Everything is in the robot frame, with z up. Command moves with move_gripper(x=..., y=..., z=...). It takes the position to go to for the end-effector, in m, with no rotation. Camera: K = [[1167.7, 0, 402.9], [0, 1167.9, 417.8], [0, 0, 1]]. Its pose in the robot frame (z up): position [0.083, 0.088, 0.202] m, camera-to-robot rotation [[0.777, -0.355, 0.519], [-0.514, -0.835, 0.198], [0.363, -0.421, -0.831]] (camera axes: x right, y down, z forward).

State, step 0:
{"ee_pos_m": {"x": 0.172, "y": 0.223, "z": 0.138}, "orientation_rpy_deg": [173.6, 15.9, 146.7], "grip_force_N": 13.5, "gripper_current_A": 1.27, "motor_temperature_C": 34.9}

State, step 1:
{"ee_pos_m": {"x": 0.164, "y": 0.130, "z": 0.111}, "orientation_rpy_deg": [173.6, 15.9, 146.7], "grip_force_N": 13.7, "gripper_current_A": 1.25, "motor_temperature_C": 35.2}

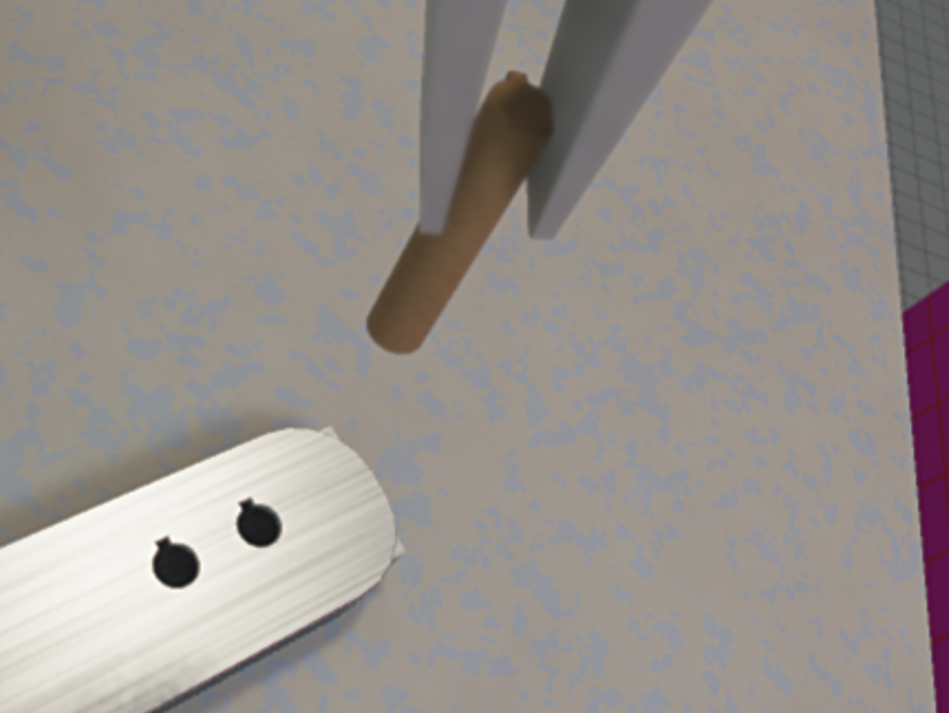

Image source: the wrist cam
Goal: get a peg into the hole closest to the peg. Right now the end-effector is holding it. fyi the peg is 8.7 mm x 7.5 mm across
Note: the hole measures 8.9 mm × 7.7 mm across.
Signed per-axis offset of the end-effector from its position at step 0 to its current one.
{"x": -0.008, "y": -0.093, "z": -0.027}
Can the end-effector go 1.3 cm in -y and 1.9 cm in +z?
move_gripper(x=0.164, y=0.117, z=0.130)
